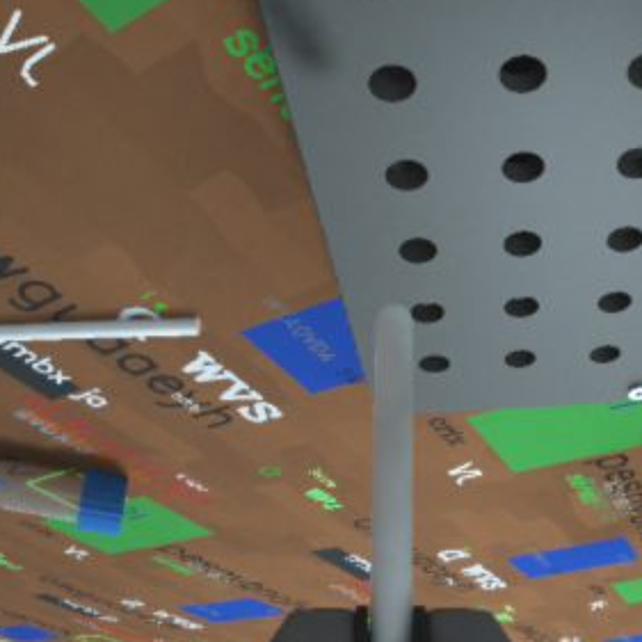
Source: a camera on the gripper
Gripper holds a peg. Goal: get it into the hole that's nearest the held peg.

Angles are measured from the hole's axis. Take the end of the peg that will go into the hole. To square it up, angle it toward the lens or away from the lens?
Away from the lens
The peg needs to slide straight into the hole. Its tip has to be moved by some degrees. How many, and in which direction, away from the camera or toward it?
2 degrees, away from the camera.
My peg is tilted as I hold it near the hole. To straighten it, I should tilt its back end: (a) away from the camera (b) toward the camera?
b
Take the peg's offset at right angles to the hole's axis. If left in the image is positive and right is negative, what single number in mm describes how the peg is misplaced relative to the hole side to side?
+1.7 mm
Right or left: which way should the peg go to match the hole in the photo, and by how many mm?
Right, 1.7 mm
